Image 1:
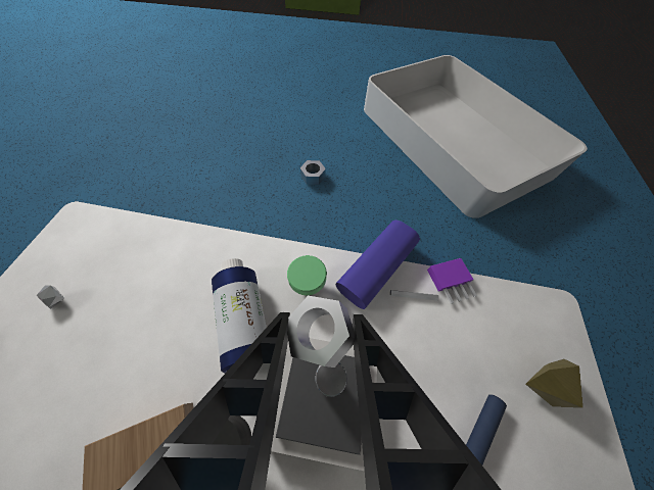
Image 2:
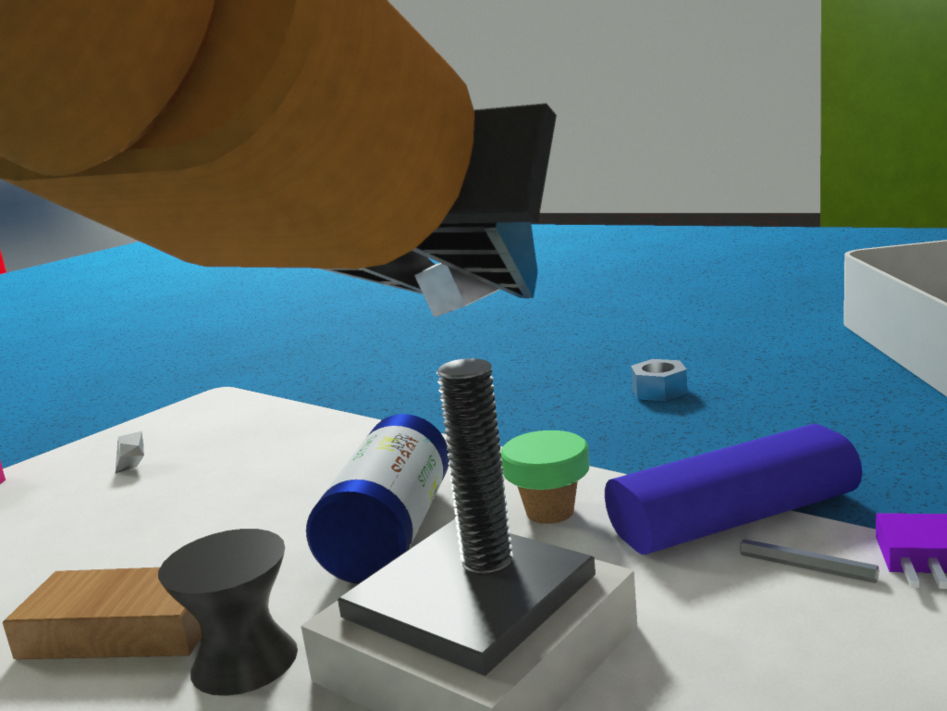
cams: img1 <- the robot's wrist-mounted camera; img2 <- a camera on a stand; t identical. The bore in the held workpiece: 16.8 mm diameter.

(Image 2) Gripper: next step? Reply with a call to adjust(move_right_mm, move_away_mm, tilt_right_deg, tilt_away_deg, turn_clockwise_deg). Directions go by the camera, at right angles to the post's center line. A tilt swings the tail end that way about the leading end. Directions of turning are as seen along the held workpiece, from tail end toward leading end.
adjust(-6.5, -16.7, 18, -10, 0)
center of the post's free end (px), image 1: [331, 377]
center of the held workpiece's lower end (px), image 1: [326, 333]
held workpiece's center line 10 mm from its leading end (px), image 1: [318, 329]
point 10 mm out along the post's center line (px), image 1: [332, 377]
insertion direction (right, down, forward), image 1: [-0.03, 0.49, 0.87]
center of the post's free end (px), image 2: [464, 366]
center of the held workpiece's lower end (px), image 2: [478, 296]
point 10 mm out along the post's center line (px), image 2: [460, 332]
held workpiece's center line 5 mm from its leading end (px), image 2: [471, 281]
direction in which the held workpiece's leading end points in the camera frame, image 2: [0.41, 0.90, 0.12]
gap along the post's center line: 15.7 mm
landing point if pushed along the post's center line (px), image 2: [484, 347]
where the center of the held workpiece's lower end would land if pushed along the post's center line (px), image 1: [325, 338]
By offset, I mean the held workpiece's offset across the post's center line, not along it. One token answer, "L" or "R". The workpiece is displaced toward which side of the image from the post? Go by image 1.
L
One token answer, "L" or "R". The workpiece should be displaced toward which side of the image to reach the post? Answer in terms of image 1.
R
